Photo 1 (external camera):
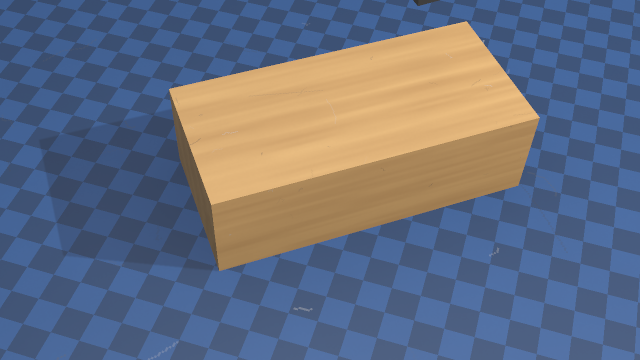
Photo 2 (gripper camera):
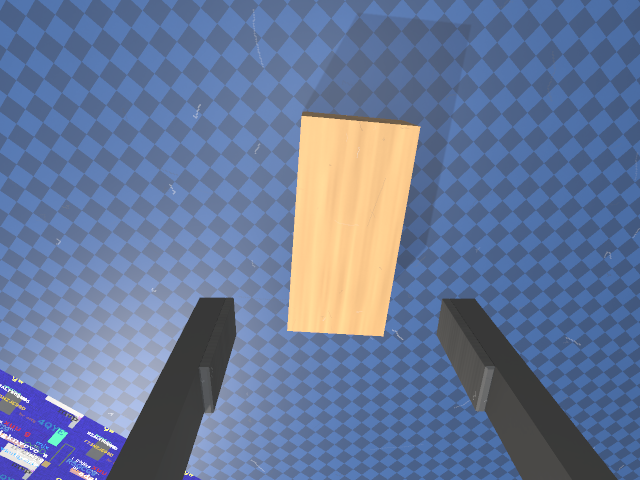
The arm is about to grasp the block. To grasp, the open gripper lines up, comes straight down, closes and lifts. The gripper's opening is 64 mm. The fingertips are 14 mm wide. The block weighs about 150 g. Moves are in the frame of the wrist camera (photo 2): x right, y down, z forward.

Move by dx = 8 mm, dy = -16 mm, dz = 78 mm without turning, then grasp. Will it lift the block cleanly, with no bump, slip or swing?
No.
